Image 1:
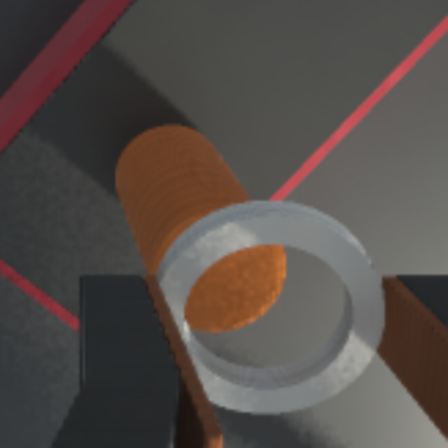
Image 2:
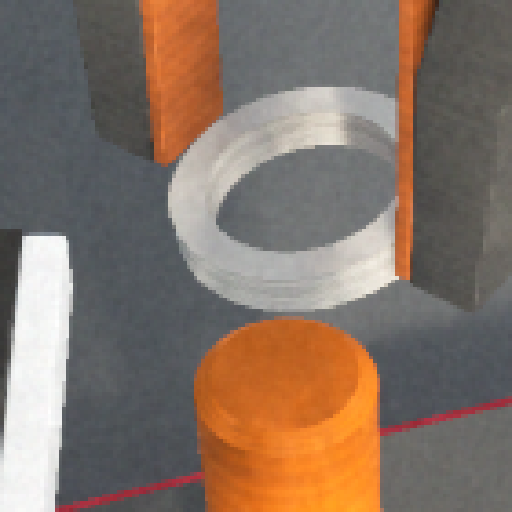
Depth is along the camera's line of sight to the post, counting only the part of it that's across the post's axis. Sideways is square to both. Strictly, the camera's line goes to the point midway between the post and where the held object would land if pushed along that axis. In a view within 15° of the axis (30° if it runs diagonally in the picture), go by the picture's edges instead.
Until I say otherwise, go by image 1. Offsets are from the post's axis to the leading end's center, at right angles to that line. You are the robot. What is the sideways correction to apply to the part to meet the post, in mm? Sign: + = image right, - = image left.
-3.3 mm

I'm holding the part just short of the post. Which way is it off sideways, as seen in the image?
Right.

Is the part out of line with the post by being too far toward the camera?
Yes

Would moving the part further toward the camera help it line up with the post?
No

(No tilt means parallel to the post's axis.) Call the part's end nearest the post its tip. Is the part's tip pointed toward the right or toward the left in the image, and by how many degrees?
Toward the right, 8°
